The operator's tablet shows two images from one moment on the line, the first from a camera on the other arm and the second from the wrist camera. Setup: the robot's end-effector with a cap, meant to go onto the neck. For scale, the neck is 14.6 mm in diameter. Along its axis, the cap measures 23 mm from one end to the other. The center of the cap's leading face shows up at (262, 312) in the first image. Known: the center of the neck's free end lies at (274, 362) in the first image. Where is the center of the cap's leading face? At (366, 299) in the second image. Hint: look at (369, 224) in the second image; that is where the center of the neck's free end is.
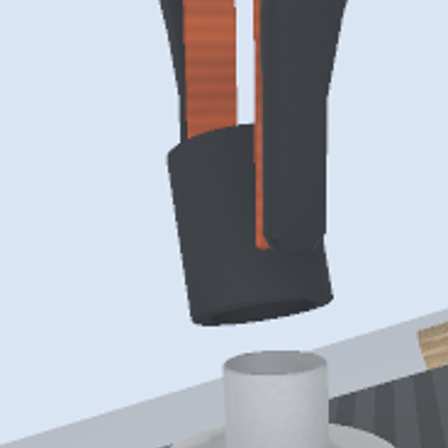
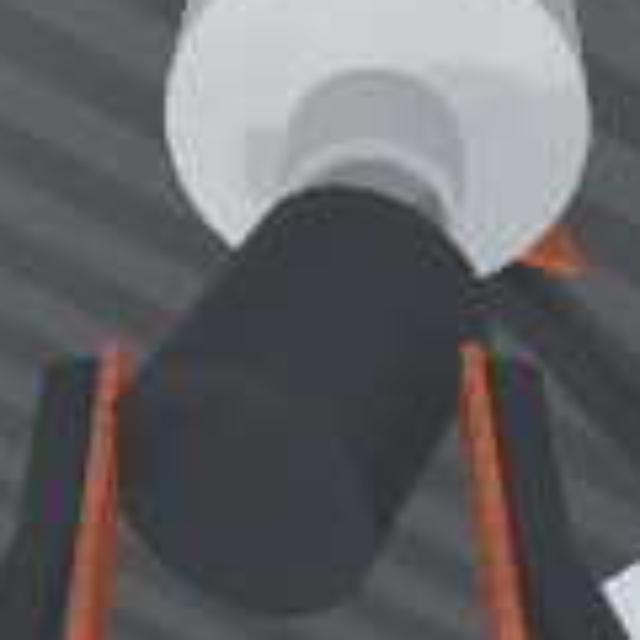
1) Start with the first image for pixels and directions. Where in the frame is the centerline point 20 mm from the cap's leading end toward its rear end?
(239, 171)
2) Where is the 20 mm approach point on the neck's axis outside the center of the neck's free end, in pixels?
(270, 217)
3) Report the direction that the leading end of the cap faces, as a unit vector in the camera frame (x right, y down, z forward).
[0.16, 0.98, -0.10]
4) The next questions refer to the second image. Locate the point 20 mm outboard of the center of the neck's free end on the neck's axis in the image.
(360, 393)
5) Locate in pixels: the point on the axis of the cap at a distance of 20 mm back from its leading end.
(254, 464)
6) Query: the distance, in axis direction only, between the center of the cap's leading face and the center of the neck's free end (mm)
7.3 mm
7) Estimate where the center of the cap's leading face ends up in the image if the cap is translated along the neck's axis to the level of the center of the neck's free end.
(369, 242)
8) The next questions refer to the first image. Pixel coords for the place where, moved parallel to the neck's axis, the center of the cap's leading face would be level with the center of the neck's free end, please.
(264, 363)
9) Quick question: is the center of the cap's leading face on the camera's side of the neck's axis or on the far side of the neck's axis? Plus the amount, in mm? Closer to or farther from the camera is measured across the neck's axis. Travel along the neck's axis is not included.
camera's side, 0.7 mm
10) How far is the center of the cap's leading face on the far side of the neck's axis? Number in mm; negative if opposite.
-0.7
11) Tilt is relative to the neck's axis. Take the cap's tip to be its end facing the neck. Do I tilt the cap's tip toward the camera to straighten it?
No.
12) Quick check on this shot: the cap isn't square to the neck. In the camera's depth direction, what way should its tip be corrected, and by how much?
Away from the camera, 19°
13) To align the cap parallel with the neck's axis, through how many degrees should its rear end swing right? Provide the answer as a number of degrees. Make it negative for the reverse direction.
7
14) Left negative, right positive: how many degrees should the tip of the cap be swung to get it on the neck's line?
-7°
